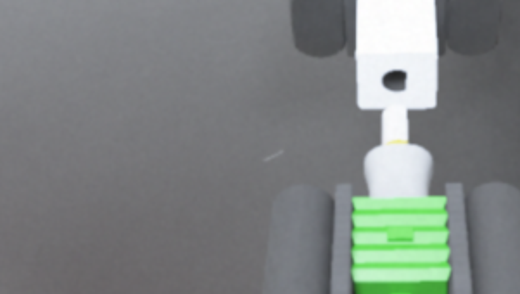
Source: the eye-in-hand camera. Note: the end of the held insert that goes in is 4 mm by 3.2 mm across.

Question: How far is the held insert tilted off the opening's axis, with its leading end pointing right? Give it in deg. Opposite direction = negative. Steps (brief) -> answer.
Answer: Leading end at [397, 114]
20 mm back along its center line: [399, 231]
If it were straight, that would be at [399, 231]
The difference has a component of 0.0 px left
At about 8.09 px/mm, that's 0.0 / 8.09 = 0.0 mm
Its back end leans asin(0.0 / 20) = 0° that way
Answer: 0
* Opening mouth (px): [397, 80]
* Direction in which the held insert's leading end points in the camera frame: [-0.01, -0.71, 0.71]
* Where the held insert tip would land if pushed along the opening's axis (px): [397, 80]
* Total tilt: 0 degrees
